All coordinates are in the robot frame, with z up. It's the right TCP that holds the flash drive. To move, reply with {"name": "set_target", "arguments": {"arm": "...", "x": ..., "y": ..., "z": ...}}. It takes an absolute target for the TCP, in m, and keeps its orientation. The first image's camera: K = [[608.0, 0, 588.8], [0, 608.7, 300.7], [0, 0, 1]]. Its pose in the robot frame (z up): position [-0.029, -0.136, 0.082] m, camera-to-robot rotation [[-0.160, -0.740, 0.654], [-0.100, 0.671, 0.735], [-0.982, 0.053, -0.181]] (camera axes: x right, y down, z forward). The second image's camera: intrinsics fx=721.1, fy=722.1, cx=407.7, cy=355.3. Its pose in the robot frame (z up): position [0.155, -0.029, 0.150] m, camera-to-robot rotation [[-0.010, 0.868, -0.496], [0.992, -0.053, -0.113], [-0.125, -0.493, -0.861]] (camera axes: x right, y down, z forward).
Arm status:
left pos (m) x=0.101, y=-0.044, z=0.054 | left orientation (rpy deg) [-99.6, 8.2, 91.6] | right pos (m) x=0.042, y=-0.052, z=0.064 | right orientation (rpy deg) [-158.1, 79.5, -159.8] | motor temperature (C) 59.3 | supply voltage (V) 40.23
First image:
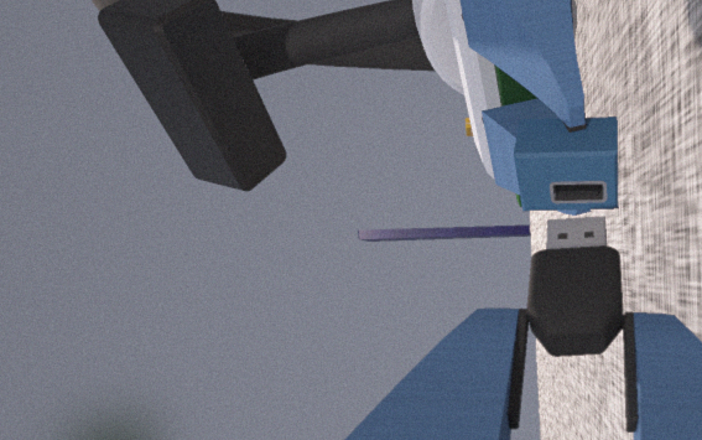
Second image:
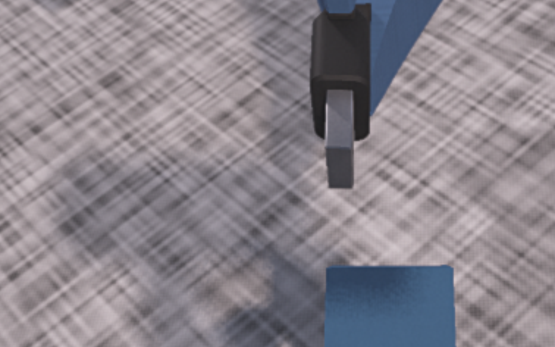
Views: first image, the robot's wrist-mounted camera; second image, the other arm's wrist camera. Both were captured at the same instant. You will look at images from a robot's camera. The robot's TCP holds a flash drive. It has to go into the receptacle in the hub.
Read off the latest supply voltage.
40.23 V
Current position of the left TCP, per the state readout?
x=0.101, y=-0.044, z=0.054
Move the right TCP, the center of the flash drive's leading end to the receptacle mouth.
{"name": "set_target", "arguments": {"arm": "right", "x": 0.067, "y": -0.041, "z": 0.059}}
